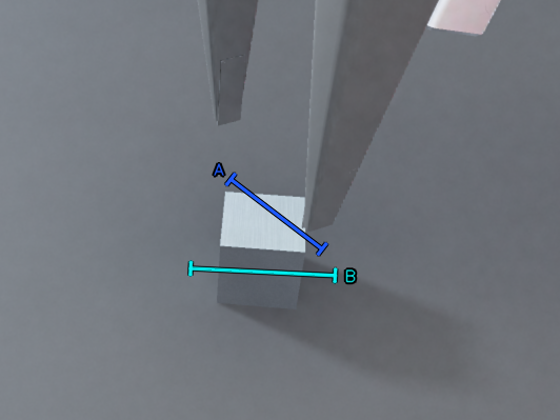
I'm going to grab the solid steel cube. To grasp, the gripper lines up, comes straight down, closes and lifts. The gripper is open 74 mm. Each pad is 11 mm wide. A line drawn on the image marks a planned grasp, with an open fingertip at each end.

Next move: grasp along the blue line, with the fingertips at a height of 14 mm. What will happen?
A finger catches its edge, and pushes it aside.
